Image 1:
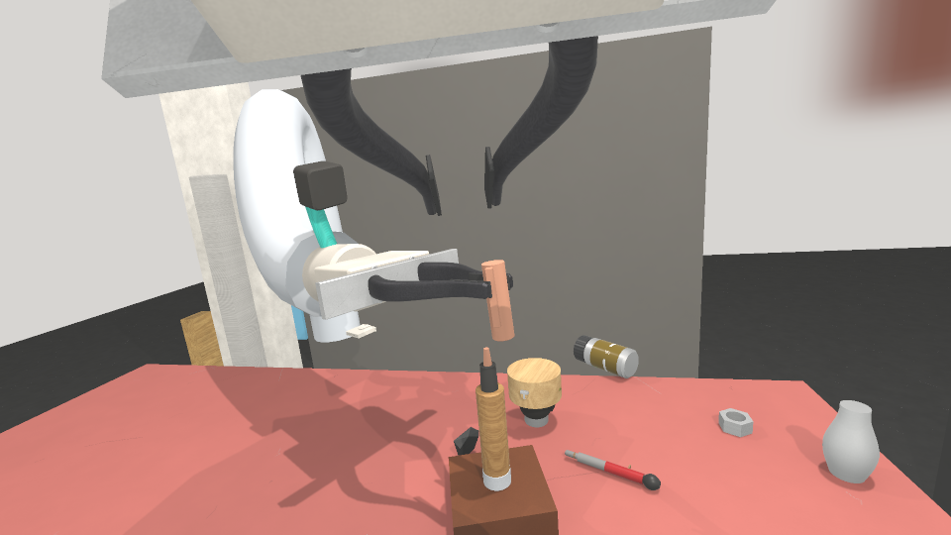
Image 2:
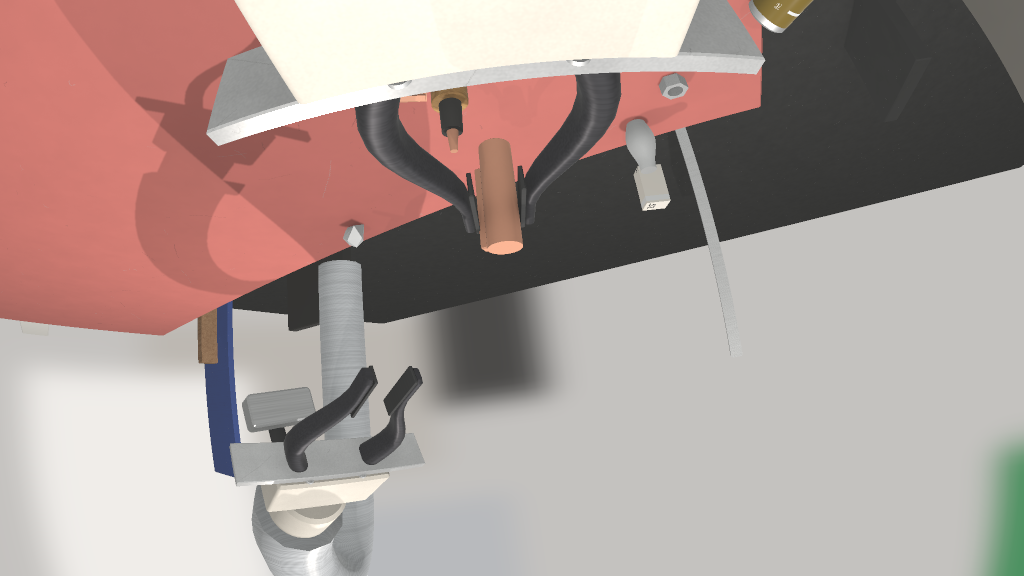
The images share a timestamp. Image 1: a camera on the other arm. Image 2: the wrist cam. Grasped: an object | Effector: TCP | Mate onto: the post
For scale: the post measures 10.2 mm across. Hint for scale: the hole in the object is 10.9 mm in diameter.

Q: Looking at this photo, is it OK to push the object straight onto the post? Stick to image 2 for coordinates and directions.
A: No. Swing the object's tail end 4° away from the camera, pivoting on its leading end. Move the object 16.7 mm left and 0.7 mm away from the camera. Then slide it straight on.

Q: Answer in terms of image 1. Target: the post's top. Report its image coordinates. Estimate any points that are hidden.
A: (486, 348)

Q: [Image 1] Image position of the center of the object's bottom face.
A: (503, 336)

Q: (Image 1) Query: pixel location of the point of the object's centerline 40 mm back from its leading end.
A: (494, 271)

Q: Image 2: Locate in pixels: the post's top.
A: (454, 151)

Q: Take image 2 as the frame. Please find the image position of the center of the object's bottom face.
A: (494, 146)

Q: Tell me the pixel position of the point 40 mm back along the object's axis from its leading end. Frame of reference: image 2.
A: (503, 234)

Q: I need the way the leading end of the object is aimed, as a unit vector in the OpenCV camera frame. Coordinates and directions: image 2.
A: [-0.11, -0.96, 0.27]

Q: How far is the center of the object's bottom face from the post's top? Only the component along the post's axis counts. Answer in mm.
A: 0.7 mm

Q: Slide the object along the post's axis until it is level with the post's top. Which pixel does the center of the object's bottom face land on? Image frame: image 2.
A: (494, 145)

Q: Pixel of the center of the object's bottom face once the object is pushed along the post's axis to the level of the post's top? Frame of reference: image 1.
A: (503, 338)

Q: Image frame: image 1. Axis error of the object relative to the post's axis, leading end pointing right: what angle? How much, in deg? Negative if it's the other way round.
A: 4

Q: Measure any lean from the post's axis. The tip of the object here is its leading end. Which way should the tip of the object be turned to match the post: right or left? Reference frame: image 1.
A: Left
